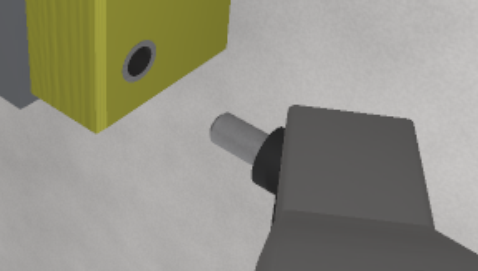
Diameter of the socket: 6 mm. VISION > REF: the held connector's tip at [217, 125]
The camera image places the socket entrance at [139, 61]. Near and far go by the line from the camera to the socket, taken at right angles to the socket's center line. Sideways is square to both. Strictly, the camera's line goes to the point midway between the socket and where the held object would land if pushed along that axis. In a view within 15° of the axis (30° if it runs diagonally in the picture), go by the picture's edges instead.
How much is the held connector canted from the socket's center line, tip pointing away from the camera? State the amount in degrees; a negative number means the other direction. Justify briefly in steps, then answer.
Tip at [217, 125]
10 mm back along its center line: [264, 152]
If it were straight, that would be at [264, 152]
The difference has a component of 0.0 px away from the camera
At about 2.35 px/mm, that's 0.0 / 2.35 = 0.0 mm
Its back end leans asin(0.0 / 10) = 0° that way
=> 0
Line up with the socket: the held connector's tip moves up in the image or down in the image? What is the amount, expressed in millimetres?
Up, 3.1 mm
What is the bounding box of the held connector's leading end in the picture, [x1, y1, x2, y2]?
[209, 114, 224, 136]
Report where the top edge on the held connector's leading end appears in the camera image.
[223, 115]
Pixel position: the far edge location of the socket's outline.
[147, 65]
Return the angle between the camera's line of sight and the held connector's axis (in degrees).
63°
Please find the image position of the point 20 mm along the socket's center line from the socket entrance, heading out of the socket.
[223, 106]
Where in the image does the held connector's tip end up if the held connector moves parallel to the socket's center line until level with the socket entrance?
[128, 75]
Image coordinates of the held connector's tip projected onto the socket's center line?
[227, 109]
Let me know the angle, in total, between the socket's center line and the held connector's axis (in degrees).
0°
